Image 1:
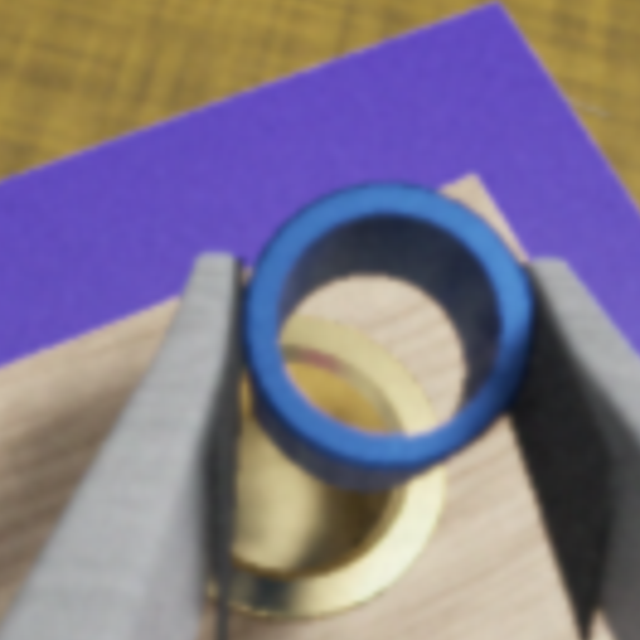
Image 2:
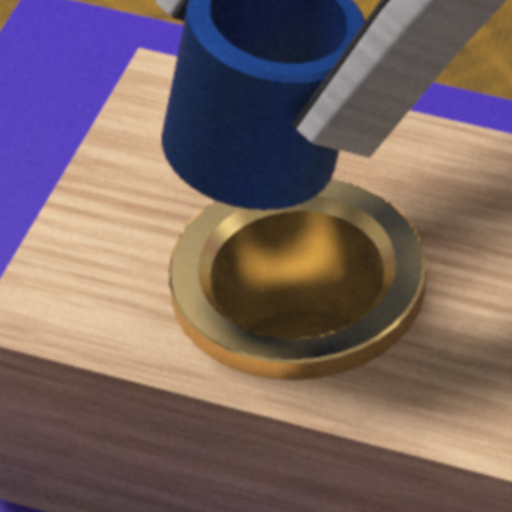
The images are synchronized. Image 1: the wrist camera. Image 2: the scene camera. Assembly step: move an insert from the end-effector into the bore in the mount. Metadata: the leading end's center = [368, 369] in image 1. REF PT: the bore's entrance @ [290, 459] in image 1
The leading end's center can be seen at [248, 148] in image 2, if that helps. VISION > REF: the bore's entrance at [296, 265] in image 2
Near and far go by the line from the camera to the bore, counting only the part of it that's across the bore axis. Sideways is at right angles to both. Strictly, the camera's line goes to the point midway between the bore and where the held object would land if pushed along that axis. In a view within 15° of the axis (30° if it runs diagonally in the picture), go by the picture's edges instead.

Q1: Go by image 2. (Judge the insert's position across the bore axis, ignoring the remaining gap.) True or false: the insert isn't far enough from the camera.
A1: False
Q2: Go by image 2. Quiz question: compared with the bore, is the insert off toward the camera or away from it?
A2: Away from it
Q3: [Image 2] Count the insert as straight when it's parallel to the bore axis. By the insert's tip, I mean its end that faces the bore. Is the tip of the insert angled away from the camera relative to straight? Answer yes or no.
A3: no
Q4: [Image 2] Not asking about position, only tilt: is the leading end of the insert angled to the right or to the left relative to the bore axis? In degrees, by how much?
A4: left, 13 degrees
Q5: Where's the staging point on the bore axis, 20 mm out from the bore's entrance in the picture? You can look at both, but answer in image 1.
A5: [313, 411]
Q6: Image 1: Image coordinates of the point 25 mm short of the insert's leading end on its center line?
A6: [387, 326]
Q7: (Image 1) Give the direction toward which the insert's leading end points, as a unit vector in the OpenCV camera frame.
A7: [-0.02, 0.35, 0.94]
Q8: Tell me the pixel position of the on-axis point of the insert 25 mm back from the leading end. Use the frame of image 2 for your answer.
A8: [275, 29]
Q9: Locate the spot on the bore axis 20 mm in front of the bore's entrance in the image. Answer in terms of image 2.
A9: [290, 179]
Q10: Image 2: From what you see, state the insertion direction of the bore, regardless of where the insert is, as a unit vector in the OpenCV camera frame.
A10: [0.05, 0.71, 0.70]
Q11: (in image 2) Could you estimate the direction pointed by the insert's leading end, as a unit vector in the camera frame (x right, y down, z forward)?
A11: [-0.17, 0.73, 0.67]
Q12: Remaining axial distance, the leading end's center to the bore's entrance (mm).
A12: 25.4 mm
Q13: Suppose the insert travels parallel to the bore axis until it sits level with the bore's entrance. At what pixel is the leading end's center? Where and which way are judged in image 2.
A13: [257, 258]
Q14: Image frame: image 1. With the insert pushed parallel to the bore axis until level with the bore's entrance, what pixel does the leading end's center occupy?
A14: [332, 435]
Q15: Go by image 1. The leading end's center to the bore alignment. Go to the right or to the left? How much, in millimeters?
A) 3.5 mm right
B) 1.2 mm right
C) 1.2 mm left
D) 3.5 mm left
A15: D
